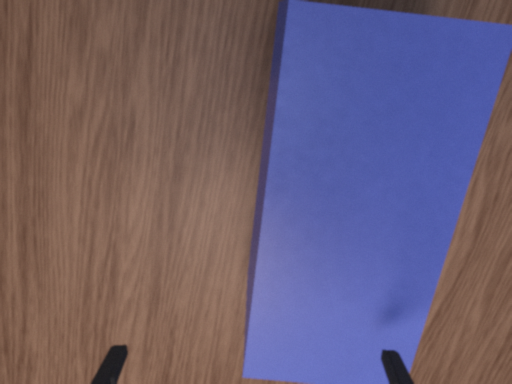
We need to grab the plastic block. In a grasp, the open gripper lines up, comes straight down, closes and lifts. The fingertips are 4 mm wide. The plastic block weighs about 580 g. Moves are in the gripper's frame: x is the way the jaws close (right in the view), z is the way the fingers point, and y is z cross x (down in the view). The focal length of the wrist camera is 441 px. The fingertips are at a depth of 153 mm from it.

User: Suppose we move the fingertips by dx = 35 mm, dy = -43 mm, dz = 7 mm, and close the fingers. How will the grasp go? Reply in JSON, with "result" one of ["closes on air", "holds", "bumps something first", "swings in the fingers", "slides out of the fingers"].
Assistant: {"result": "closes on air"}

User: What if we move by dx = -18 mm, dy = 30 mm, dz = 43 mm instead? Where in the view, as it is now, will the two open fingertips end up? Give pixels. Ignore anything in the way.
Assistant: (120, 332) and (310, 336)

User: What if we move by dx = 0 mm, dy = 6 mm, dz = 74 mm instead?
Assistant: (169, 253) and (342, 256)

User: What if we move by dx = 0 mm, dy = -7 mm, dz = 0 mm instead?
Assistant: (125, 332) and (383, 337)

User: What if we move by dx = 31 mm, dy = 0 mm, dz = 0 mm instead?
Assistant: (218, 350) and (471, 355)

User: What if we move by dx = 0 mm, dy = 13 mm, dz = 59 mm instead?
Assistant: (164, 283) and (346, 286)

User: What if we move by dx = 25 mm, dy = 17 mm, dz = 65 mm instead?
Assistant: (216, 283) and (393, 286)
